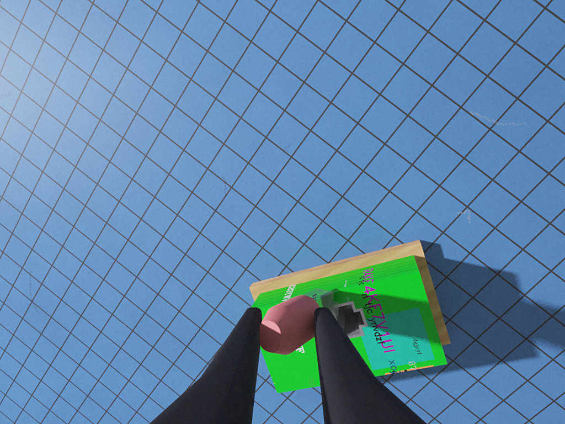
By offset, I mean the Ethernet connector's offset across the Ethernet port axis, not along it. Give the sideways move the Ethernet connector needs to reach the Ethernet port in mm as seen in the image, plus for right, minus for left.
+8.8 mm

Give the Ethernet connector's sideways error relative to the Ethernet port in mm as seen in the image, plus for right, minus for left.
-8.8 mm

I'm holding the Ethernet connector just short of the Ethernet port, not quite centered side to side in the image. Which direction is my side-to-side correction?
Rightward.

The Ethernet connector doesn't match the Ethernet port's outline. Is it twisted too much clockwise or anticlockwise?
clockwise

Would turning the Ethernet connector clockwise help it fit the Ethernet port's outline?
No.

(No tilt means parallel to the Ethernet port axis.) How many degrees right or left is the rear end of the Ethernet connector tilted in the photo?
20° left.

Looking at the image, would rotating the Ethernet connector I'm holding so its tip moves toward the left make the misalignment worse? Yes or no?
No

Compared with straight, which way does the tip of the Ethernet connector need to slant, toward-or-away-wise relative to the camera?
Toward the camera

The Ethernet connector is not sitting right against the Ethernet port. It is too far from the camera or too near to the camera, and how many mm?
Too near to the camera, by 5.0 mm.

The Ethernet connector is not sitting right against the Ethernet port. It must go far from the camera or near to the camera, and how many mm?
Far from the camera, by 5.0 mm.

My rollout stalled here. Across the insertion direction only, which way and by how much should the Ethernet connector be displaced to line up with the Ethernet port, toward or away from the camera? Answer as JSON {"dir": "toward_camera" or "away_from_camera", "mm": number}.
{"dir": "away_from_camera", "mm": 5.0}
